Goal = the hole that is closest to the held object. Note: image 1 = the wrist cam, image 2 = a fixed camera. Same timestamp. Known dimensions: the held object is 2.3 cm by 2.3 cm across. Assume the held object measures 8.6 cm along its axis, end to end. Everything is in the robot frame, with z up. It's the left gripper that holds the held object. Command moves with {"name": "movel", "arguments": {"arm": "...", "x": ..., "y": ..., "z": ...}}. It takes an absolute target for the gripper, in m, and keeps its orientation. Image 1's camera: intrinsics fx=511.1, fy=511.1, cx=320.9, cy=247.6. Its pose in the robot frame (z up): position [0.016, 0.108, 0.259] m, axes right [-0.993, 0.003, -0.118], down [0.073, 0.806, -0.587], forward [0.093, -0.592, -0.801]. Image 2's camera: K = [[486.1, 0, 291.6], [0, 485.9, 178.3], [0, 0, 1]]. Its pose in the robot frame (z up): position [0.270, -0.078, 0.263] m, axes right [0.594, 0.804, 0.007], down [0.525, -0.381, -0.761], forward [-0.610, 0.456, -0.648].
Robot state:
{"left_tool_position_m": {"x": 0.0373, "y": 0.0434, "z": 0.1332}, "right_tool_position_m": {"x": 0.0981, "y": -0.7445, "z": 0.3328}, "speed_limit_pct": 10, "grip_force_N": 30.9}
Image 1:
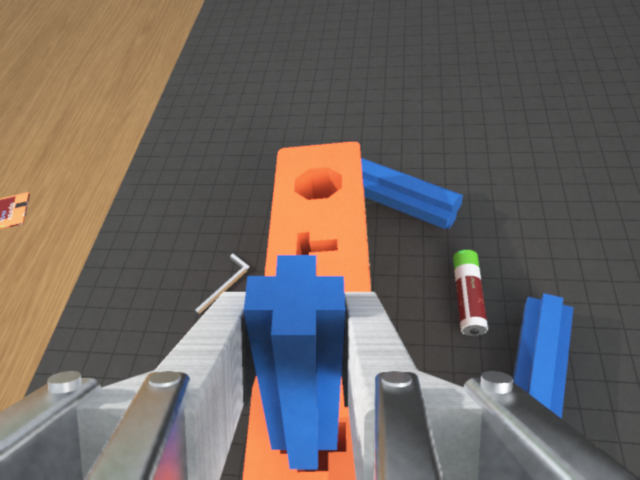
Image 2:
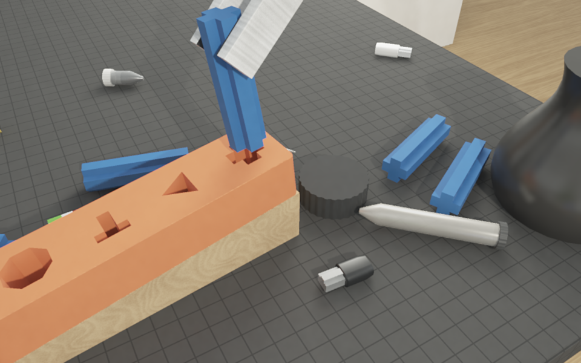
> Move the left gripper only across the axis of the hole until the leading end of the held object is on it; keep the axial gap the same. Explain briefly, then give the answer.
Now at {"x": 0.0373, "y": 0.0434, "z": 0.1332}
Move by {"x": -0.0021, "y": -0.0027, "z": -0.0003}
x: 0.0373 - 0.0021 = 0.0352
y: 0.0434 - 0.0027 = 0.0407
z: 0.1332 - 0.0003 = 0.1329
So: {"name": "movel", "arguments": {"arm": "left", "x": 0.0352, "y": 0.0407, "z": 0.1329}}
